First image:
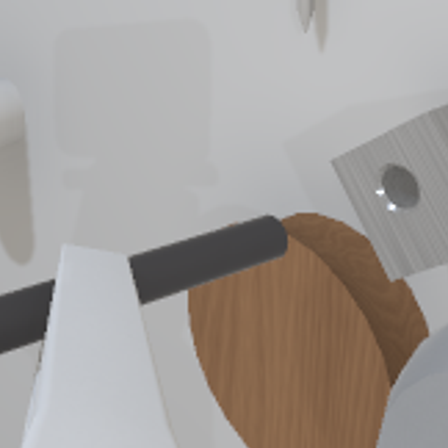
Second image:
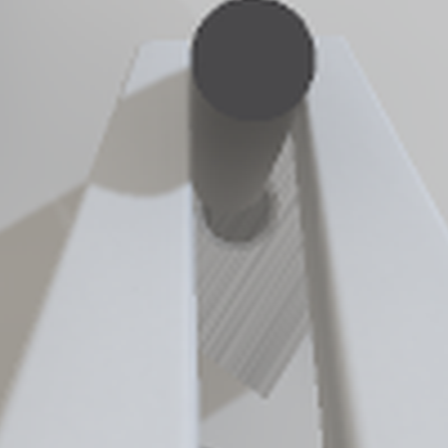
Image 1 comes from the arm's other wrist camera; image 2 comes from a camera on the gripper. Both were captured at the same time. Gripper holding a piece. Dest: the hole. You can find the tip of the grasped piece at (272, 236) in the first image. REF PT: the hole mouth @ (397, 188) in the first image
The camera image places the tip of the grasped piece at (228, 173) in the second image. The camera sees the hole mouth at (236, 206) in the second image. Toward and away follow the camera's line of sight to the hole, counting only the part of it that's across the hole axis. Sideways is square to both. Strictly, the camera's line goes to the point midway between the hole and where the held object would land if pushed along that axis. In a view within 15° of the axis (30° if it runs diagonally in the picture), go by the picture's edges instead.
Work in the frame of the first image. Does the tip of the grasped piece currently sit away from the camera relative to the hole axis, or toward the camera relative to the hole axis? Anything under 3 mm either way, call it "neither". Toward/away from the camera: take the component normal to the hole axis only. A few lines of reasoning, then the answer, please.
Tip at (272, 236), hole at (397, 188)
Gap along the axis ≈ 36.1 mm
Pushed straight in, it lands at (392, 184)
Its miss has a component of 3.0 px away from the camera
Scale that way ≈ 3.83 px/mm
Offset = 3.0 / 3.83 = 0.8 mm
=> neither
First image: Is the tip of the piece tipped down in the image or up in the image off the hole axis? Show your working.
Tip at (272, 236)
50 mm back along its center line: (34, 313)
If it were straight, that would be at (39, 337)
The difference has a component of 23.7 px up in the image
At about 7.24 px/mm, that's 23.7 / 7.24 = 3.3 mm
Its back end leans asin(3.3 / 50) = 4° that way, so its tip points down in the image
=> down
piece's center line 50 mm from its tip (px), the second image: (247, 85)
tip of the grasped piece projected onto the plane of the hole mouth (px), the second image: (236, 195)
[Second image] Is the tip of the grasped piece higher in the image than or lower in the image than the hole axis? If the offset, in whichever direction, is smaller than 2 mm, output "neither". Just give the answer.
neither
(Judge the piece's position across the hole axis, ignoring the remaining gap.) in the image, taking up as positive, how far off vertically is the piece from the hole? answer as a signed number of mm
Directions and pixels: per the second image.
+1.4 mm
